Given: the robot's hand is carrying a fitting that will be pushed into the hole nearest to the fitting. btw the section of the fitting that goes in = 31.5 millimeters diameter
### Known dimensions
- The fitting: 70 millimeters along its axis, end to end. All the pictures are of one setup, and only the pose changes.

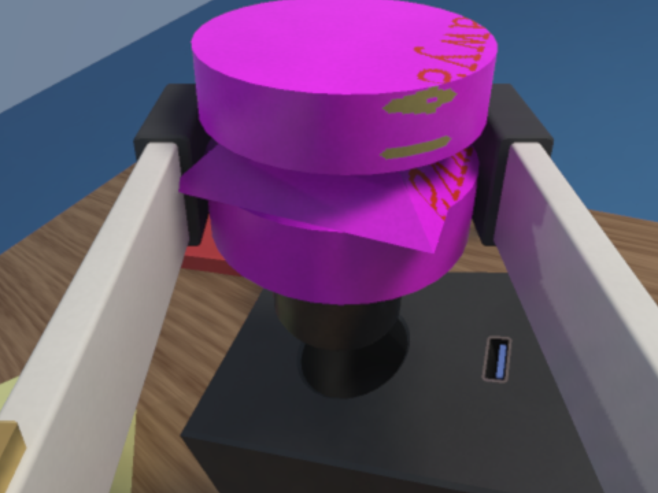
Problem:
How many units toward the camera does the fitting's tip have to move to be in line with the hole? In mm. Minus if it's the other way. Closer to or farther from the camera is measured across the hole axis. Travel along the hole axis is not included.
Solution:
-10.3
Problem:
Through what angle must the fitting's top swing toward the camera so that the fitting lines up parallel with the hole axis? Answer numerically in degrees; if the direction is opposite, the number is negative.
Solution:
-5
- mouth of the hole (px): [352, 346]
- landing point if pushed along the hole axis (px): [366, 371]

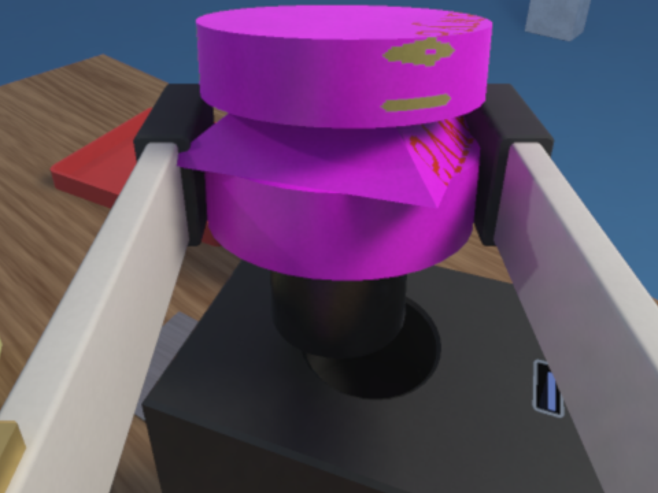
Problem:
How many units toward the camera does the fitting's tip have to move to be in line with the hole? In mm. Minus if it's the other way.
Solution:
+0.6
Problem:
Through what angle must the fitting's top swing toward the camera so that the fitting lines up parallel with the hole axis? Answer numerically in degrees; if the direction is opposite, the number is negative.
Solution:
+12
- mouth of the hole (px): [369, 337]
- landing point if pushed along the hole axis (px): [336, 332]

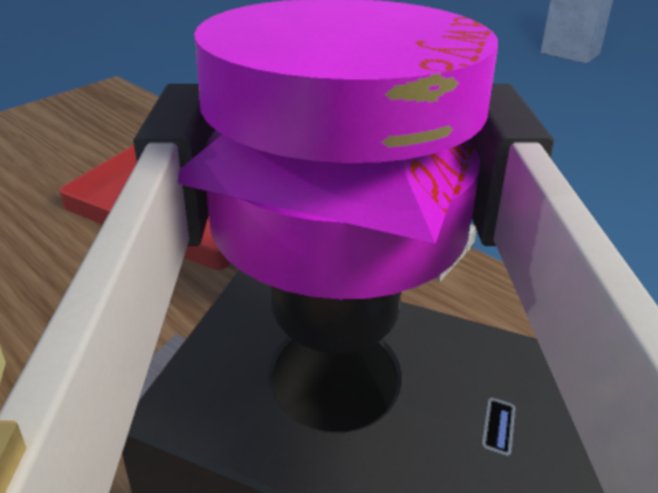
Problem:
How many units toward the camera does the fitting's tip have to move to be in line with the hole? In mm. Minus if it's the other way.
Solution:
+4.5
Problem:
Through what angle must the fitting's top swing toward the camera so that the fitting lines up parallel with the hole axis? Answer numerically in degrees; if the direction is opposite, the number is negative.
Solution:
+3
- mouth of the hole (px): [335, 371]
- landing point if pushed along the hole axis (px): [334, 357]

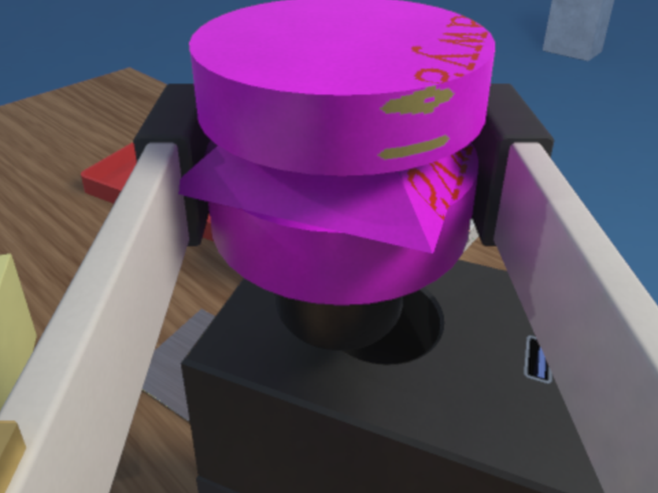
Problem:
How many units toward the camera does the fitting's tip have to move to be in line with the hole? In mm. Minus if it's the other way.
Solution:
-8.3
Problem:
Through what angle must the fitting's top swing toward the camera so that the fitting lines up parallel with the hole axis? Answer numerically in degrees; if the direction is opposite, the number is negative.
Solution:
0
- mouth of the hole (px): [380, 313]
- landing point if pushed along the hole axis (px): [337, 333]

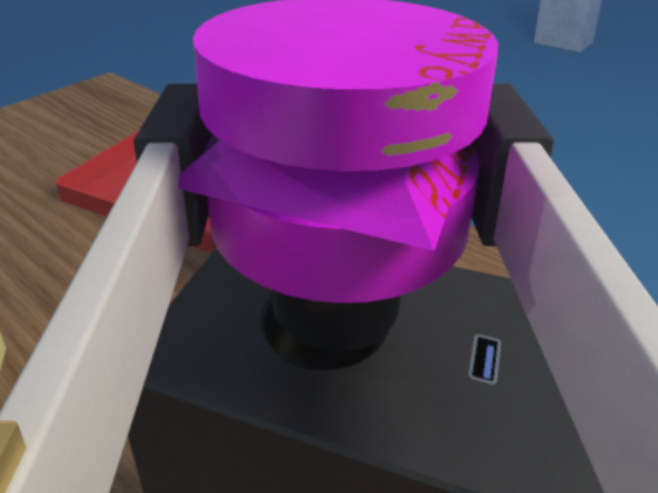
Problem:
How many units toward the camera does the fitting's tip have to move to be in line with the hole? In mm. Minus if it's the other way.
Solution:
-2.9
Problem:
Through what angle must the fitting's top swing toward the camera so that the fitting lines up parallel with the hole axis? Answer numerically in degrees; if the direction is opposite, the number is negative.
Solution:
+1
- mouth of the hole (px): [324, 316]
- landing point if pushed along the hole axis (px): [335, 324]

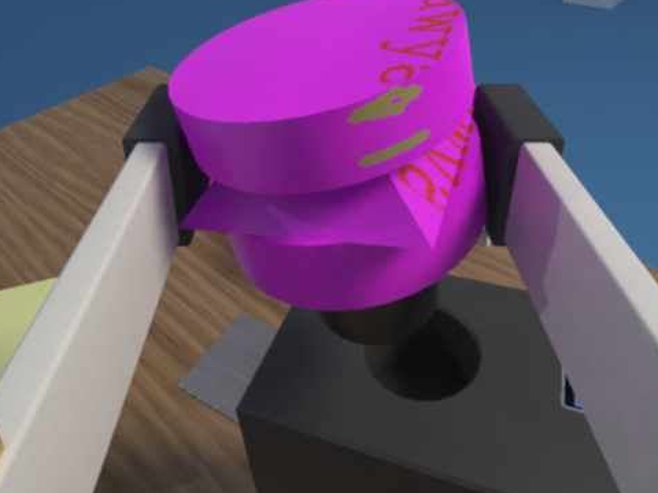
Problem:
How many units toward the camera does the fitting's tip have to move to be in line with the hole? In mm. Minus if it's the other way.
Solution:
-6.2
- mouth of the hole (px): [419, 346]
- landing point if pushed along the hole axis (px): [381, 364]

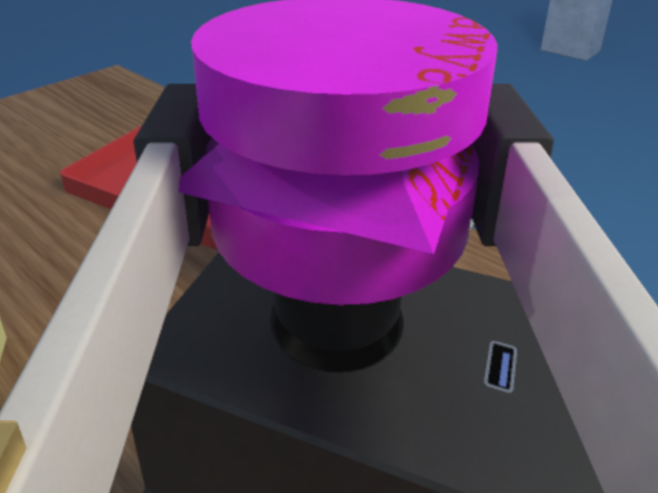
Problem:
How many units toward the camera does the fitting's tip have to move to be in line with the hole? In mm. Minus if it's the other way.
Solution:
0.0
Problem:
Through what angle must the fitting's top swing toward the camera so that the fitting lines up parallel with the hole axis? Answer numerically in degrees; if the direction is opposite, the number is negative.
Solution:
0
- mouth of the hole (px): [336, 317]
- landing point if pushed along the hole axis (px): [336, 317]

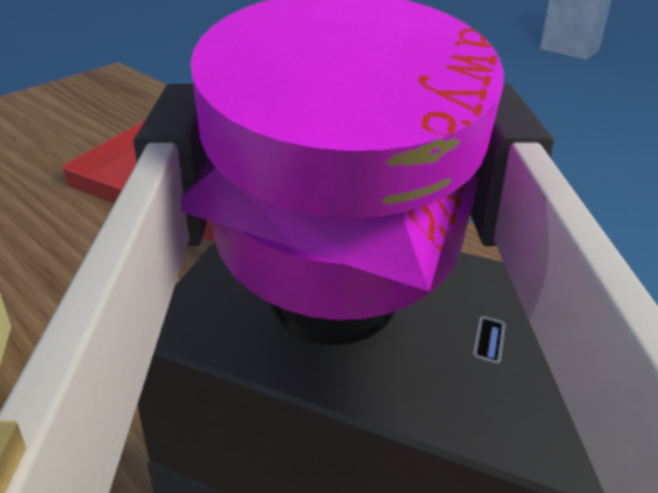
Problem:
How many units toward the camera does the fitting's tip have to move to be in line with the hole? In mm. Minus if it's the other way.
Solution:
-0.1
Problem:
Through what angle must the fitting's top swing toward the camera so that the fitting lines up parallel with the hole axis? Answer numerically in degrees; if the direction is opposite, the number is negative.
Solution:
-10
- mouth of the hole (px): [333, 294]
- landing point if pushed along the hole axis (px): [333, 295]
